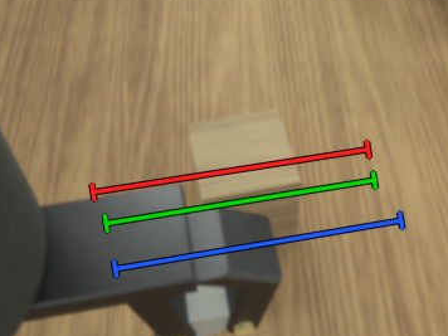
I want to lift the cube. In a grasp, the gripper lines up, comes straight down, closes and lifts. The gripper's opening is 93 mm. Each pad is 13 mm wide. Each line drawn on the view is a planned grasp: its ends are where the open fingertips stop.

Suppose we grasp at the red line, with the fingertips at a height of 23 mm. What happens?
It's held firmly, and lifts cleanly.
